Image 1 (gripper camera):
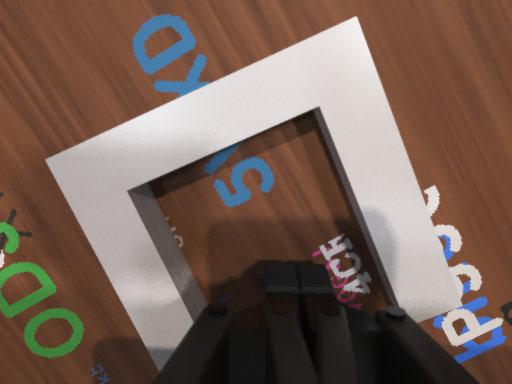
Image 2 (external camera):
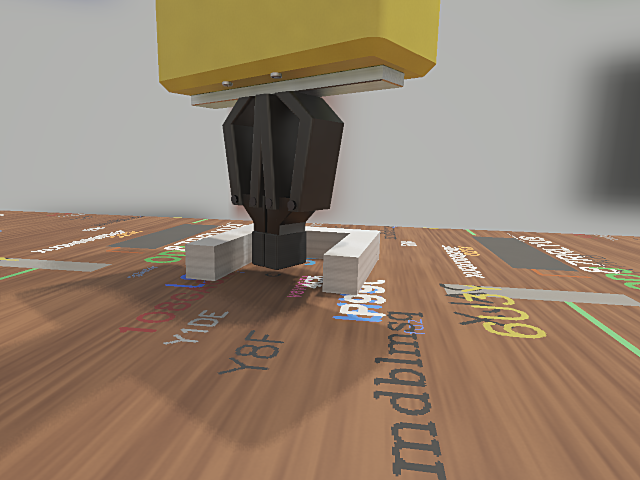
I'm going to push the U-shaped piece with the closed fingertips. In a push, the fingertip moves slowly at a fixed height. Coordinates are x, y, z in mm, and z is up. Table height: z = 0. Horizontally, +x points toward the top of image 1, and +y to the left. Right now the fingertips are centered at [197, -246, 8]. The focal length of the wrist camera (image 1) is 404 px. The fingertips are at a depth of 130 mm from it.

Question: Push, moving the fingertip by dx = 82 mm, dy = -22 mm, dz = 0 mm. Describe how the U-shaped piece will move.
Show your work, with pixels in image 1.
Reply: The push goes from [294, 297] to [377, 24].
In image 1, it goes mostly up.
The center of mass is at [248, 199].
The push's line passes right of the center of mass.
Pushing up, right of the center of mass, turns it counterclockwise.
Answer: It slides, and turns counterclockwise by about 35° (seen from above).
